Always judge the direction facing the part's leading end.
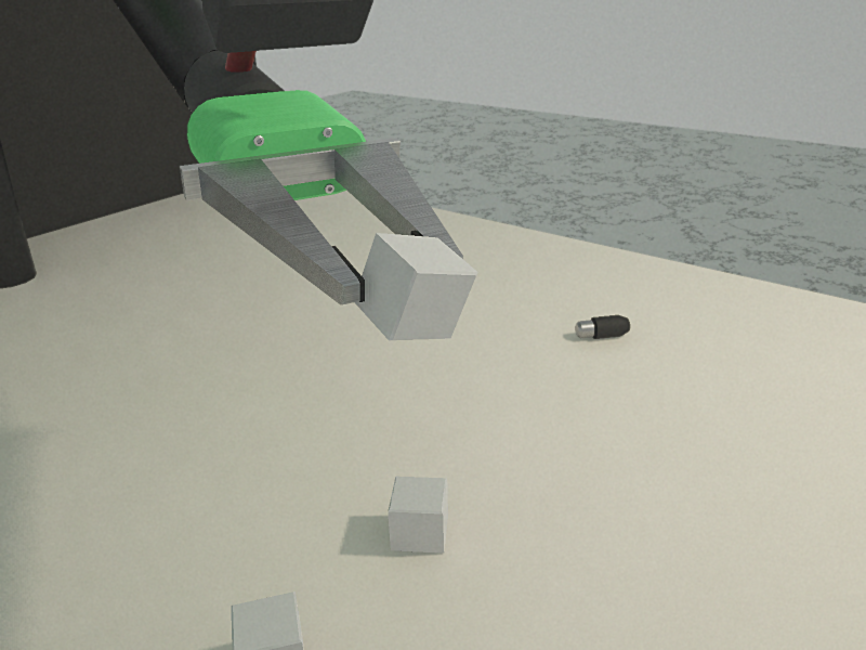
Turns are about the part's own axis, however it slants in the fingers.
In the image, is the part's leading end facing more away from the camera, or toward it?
toward
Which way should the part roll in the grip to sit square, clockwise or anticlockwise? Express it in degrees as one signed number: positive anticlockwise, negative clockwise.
+18
